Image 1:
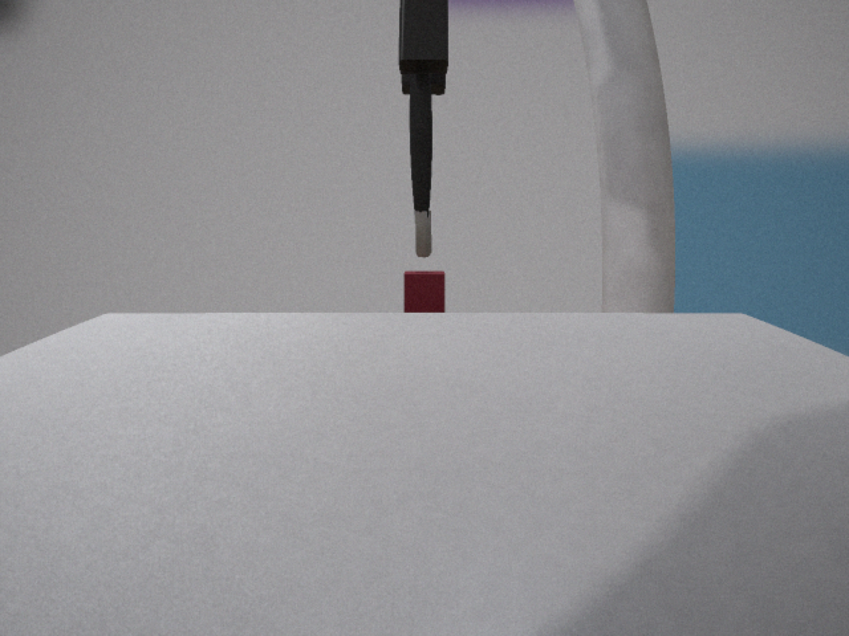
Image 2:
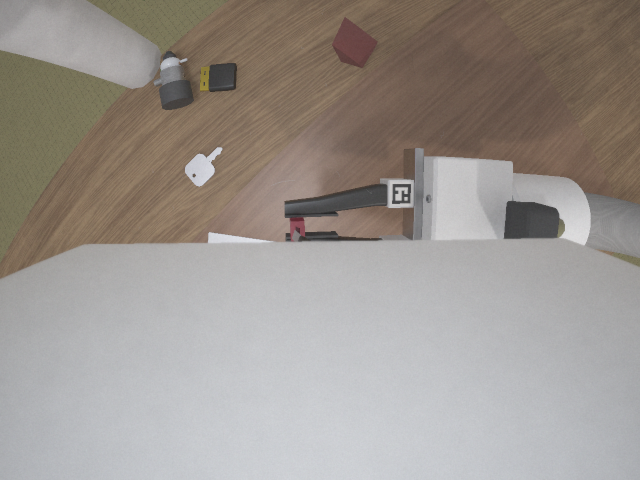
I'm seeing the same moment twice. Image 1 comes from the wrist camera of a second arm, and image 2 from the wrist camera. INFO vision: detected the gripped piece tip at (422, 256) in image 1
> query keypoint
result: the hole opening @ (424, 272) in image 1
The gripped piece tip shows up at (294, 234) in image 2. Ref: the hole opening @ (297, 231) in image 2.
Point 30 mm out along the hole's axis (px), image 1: (424, 166)
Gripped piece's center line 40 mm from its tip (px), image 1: (420, 115)
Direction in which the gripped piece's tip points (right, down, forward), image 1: [0.01, 0.92, 0.40]
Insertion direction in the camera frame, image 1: [0.00, 0.98, 0.22]
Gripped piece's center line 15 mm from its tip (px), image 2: (301, 240)
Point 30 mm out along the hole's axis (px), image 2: (300, 243)
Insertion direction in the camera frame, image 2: [-0.10, -0.22, 0.97]
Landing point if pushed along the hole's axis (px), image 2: (294, 232)
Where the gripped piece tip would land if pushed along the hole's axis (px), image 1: (422, 271)
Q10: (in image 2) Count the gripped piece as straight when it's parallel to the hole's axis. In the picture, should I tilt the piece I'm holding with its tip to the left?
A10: No
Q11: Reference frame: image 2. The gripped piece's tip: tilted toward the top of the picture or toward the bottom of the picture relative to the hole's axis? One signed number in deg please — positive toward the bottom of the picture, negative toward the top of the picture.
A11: -0.3
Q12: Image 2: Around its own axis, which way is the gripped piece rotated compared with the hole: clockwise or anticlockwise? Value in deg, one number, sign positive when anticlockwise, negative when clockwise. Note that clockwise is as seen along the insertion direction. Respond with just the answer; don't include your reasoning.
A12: -20.8
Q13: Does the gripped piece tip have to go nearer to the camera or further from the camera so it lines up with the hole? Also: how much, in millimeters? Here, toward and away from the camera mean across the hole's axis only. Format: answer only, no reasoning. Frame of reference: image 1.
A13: Nearer, 1.9 mm
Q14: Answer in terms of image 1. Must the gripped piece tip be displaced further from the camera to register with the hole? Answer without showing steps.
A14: No
